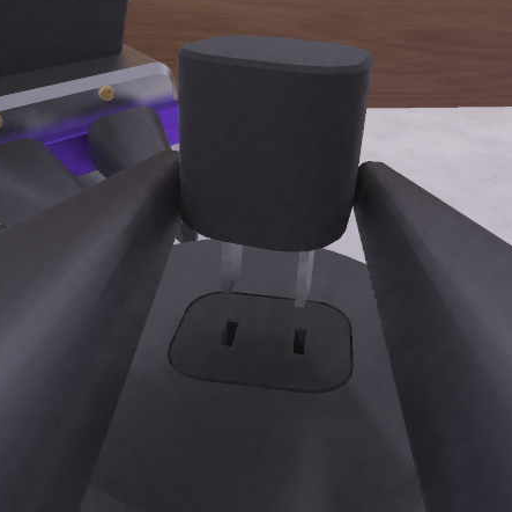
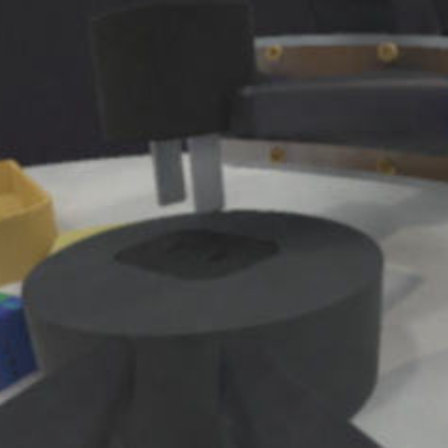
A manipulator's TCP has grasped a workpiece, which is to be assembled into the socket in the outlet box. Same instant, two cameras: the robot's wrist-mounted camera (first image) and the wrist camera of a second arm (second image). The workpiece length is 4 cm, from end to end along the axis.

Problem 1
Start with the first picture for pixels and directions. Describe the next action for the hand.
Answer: Twist the workpiece 8.0 degrees counterclockwise, as seen from its rear end. Then guide it straight in.
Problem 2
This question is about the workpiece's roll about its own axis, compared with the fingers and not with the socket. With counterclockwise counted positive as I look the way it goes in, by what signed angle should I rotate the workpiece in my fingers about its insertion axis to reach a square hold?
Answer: 13.6°
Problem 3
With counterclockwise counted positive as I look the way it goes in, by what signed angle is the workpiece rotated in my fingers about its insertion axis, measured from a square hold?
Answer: -13.6°
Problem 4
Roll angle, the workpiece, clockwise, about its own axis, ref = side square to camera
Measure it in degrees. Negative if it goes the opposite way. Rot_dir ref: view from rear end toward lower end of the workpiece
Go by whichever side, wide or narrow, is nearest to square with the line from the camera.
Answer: 13.2
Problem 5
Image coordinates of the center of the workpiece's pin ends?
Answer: (266, 291)
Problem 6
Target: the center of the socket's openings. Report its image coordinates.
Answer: (264, 335)
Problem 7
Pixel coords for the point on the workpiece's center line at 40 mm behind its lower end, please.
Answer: (282, 48)
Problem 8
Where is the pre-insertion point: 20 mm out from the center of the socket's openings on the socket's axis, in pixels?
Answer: (271, 237)
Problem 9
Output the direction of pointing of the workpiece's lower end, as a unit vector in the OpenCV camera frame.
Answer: [-0.08, 0.90, 0.42]
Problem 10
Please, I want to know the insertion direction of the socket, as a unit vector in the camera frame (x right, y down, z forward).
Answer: [-0.08, 0.90, 0.42]
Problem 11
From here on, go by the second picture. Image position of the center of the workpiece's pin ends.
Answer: (190, 207)
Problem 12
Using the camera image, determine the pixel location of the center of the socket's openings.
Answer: (195, 251)
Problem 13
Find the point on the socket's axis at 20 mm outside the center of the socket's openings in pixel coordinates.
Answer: (184, 156)
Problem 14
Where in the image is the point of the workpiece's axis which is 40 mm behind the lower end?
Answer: (169, 9)
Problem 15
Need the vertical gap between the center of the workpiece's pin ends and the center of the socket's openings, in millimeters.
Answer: 9.5 mm
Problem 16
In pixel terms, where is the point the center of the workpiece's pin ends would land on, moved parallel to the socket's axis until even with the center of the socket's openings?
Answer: (195, 251)
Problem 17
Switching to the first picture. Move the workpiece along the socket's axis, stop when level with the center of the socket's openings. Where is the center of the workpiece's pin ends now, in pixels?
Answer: (263, 335)
